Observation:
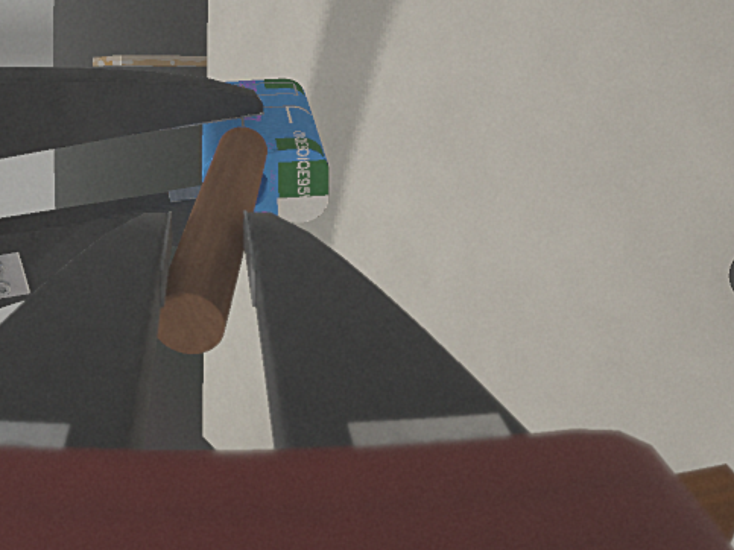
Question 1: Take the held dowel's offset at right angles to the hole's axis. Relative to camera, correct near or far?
Far
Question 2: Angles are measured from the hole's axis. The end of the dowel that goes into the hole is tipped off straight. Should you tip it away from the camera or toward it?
toward
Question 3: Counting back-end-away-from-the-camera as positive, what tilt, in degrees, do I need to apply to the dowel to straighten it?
4 degrees
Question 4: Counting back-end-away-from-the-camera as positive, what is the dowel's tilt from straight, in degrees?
-4 degrees
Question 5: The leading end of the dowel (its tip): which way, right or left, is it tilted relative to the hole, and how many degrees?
Right, 9°
